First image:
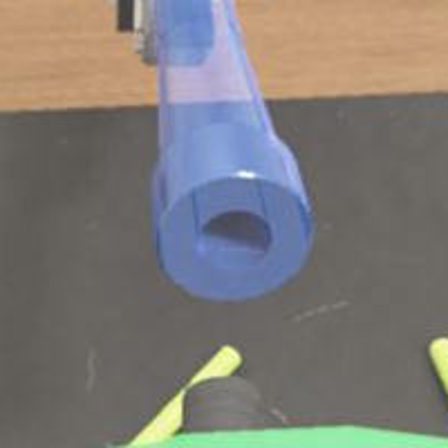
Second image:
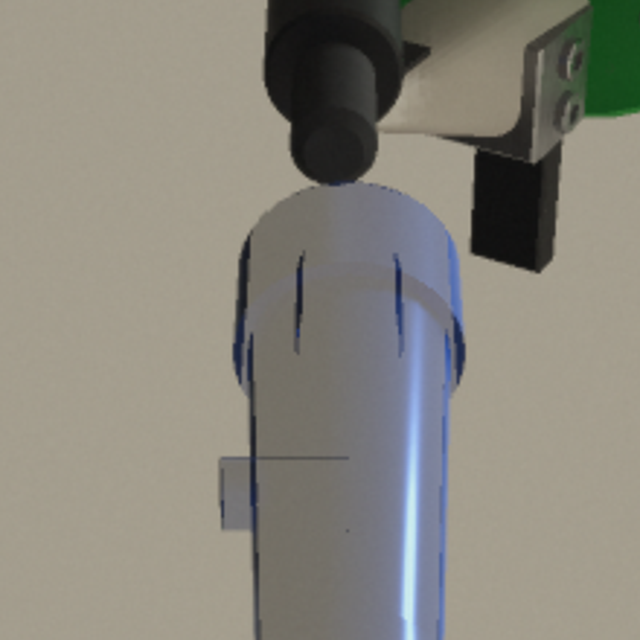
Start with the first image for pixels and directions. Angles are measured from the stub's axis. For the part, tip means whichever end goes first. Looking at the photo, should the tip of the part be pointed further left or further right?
It should be pointed further left.
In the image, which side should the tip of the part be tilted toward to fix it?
Left
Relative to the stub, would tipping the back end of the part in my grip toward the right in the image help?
Yes
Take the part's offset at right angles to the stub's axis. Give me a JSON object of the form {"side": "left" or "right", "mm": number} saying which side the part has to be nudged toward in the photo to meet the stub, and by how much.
{"side": "left", "mm": 2.2}
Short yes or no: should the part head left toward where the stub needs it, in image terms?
Yes
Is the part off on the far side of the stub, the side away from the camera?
No
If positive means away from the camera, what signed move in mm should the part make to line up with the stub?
+1.2 mm
